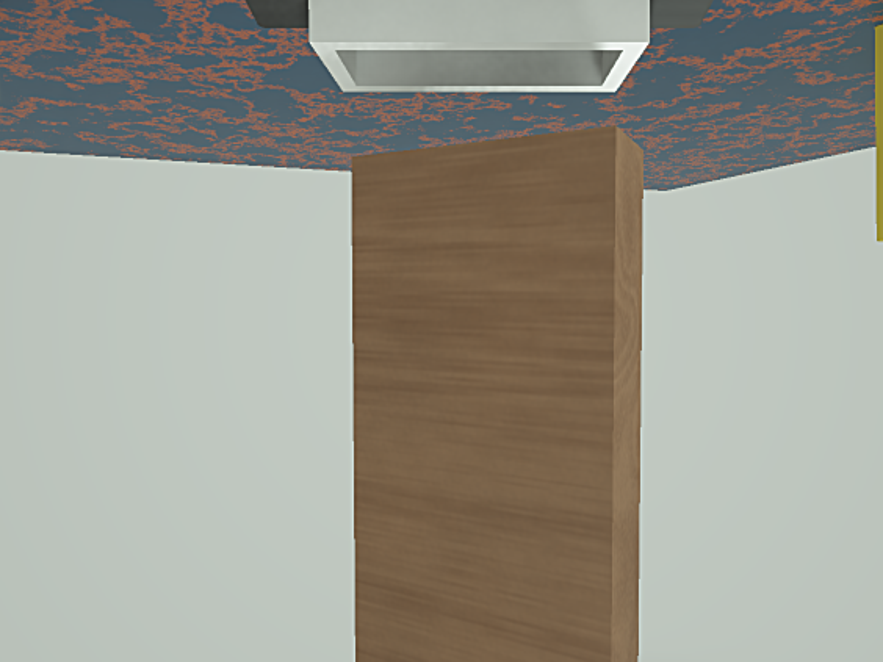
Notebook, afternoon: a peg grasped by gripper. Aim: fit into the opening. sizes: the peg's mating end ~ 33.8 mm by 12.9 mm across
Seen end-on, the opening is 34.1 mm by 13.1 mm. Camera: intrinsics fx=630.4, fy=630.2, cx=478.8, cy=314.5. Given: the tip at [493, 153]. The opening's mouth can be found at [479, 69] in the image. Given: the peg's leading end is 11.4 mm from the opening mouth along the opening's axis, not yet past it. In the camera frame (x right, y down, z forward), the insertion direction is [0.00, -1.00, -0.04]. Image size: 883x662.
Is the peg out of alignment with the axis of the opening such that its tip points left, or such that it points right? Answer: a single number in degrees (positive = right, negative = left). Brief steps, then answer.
Tip at [493, 153]
50 mm back along its center line: [493, 551]
If it were straight, that would be at [493, 551]
The difference has a component of 0.0 px left
At about 7.9 px/mm, that's 0.0 / 7.9 = 0.0 mm
Its rear end leans asin(0.0 / 50) = 0° that way
Answer: 0
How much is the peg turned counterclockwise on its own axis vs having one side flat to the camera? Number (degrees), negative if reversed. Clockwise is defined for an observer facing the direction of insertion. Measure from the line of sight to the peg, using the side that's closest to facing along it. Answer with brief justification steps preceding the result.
Across its tip, its midline runs from [381, 165] to [630, 138]
Square to the camera, that would run from [357, 154] to [631, 152]
So it's rolled about 26° counterclockwise
Answer: 26
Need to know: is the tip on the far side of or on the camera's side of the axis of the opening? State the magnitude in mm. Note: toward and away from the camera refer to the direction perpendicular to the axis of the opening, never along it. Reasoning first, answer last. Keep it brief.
Tip at [493, 153], opening at [479, 69]
Gap along the axis ≈ 11.4 mm
Pushed straight in, it lands at [493, 59]
Its miss has a component of 9.5 px towards the camera
Scale that way ≈ 2.85 px/mm
Offset = 9.5 / 2.85 = 3.3 mm
Answer: camera's side, 3.3 mm
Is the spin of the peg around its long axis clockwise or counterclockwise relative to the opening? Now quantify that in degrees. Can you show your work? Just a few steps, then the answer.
Across its tip, its midline runs from [381, 165] to [630, 138]
Matched to the opening, that would run from [356, 153] to [630, 153]
So it's rolled about 27° counterclockwise
Answer: counterclockwise, 27°
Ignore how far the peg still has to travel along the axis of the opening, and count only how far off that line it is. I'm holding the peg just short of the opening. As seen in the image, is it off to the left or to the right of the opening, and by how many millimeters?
To the right, 1.8 mm
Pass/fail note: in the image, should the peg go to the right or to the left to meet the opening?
To the left
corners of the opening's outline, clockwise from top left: [334, 49], [623, 49], [602, 85], [356, 85]
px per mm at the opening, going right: 7.8
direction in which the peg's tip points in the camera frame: [0.00, -1.00, -0.04]
